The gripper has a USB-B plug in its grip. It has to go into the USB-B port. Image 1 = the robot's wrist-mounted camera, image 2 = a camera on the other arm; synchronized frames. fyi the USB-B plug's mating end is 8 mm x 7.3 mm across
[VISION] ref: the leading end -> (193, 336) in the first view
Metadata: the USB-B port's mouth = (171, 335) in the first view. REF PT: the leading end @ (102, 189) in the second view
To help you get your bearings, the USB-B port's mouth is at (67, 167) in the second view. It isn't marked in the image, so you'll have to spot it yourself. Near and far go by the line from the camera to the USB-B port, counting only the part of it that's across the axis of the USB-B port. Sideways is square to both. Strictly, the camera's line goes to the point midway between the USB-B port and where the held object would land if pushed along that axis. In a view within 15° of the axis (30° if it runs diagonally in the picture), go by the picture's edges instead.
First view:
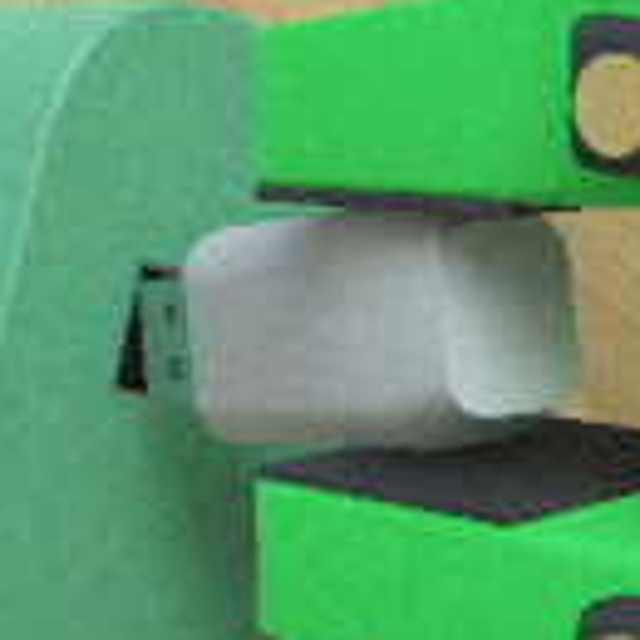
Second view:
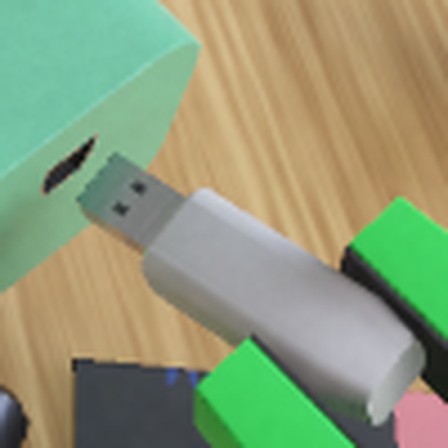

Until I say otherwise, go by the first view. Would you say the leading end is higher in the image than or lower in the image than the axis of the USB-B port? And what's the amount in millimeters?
0.1 mm higher

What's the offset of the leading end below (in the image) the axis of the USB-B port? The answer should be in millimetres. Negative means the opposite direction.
-0.1

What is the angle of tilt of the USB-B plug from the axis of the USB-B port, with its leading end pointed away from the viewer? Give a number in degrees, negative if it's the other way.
19

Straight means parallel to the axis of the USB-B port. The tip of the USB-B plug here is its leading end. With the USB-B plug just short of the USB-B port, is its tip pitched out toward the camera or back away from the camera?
Back away from the camera

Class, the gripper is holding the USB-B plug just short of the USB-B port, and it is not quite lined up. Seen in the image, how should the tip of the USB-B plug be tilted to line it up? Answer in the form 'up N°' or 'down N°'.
up 4°

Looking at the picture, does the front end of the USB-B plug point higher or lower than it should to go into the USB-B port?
lower

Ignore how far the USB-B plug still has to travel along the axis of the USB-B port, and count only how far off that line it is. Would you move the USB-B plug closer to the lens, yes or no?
No

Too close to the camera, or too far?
Too close.

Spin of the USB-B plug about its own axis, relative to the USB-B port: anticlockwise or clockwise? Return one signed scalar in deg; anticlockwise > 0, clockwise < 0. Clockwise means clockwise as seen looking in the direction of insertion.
17

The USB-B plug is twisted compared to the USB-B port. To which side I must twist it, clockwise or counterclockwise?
Clockwise

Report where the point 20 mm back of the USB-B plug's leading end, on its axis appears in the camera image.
(316, 328)

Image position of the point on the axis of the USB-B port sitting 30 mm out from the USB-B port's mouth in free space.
(482, 378)

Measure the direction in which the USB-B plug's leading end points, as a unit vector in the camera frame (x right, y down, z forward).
[-0.51, 0.14, 0.85]

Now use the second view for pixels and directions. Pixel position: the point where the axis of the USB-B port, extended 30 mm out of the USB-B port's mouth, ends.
(240, 344)

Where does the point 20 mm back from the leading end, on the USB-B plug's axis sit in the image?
(229, 273)

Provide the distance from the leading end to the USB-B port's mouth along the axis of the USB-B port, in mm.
5.6

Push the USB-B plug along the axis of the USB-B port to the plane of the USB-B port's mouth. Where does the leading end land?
(70, 157)

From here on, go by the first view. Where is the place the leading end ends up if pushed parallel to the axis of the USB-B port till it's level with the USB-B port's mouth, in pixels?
(142, 329)

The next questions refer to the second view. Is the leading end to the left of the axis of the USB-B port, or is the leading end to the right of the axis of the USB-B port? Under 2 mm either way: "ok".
ok

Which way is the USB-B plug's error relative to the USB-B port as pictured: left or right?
Right

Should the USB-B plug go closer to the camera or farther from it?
Farther

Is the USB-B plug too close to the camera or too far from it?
Too close
